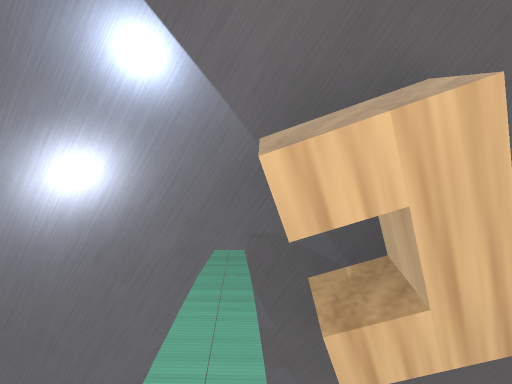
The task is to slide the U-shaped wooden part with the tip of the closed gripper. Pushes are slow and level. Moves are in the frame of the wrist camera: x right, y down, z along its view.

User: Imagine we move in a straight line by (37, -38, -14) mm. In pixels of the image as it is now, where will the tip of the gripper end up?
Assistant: (360, 139)

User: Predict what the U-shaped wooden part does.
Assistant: It slides, and turns clockwise by about 35° (seen from above).
